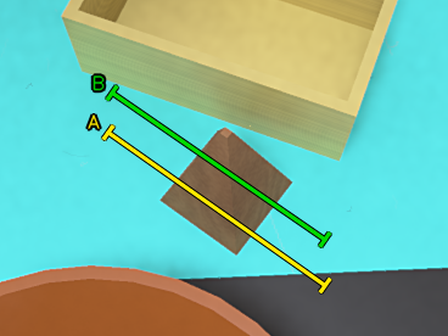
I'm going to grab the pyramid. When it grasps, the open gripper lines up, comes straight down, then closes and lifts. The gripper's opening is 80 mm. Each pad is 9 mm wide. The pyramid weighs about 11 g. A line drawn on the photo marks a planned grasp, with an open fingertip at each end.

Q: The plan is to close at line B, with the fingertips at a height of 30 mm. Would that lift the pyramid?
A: Yes.
